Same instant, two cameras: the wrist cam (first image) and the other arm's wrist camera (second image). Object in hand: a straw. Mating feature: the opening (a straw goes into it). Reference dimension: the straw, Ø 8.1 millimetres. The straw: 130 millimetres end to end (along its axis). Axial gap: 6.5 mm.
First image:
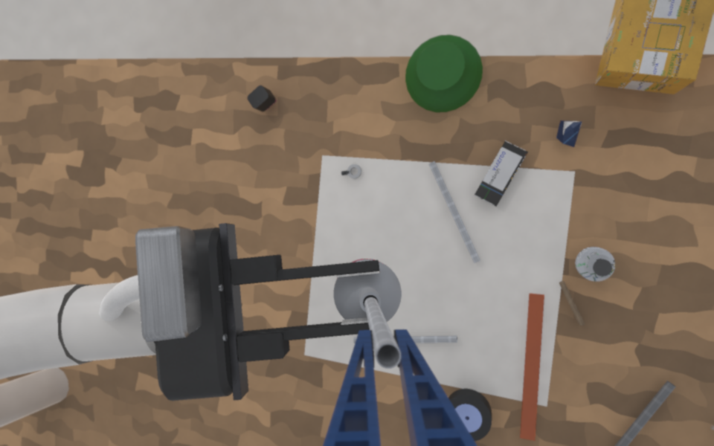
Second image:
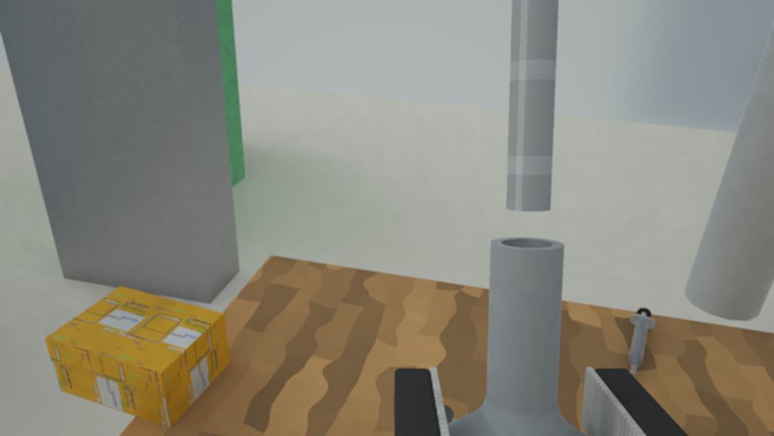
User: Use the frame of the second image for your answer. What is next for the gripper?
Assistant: It's lined up and straight, so slide it straight in.
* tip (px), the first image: (371, 303)
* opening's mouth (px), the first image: (370, 302)
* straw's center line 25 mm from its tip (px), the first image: (372, 309)
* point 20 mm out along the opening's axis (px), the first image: (372, 306)
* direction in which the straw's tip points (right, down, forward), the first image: [-0.01, 0.06, 1.00]
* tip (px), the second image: (528, 209)
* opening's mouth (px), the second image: (526, 243)
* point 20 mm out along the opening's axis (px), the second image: (530, 136)
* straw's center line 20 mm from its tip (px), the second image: (531, 100)
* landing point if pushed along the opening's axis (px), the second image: (526, 243)
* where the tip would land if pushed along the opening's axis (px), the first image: (370, 302)
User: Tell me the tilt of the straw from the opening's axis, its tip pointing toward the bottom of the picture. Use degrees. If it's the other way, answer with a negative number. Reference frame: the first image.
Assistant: 0
